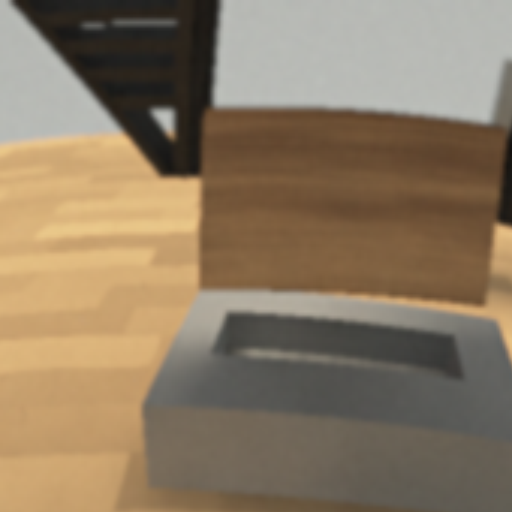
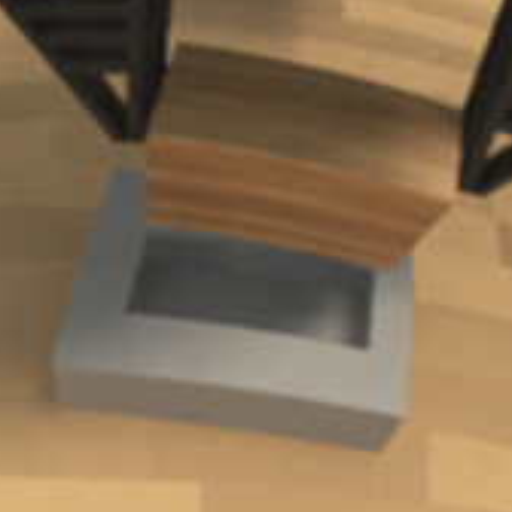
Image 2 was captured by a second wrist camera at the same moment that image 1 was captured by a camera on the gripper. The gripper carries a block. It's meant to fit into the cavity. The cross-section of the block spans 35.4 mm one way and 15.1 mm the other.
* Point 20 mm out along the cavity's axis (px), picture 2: [276, 199]
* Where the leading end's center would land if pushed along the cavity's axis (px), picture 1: [332, 363]
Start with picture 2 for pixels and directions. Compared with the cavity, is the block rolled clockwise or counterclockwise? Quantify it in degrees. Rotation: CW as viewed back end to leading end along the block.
0°
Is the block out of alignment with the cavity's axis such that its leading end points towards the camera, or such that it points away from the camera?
Away
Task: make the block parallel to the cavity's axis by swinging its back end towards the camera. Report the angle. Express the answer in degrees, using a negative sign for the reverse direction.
-16
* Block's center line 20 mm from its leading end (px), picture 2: [308, 130]
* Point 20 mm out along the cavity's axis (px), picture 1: [356, 217]
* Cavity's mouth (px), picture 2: [255, 287]
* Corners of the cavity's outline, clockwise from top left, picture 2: [147, 234], [375, 271], [369, 350], [125, 313]
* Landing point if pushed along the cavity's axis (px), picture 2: [267, 249]
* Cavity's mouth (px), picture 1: [340, 340]
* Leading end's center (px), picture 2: [279, 200]
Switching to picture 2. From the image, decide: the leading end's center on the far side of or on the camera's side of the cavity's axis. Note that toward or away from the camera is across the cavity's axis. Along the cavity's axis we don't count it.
Far side
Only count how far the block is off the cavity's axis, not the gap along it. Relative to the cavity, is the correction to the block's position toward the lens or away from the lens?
Toward the lens
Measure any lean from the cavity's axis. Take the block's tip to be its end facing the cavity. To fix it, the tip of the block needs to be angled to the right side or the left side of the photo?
It needs to be angled to the right side.
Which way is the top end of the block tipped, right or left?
It's tipped right.
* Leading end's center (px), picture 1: [342, 288]
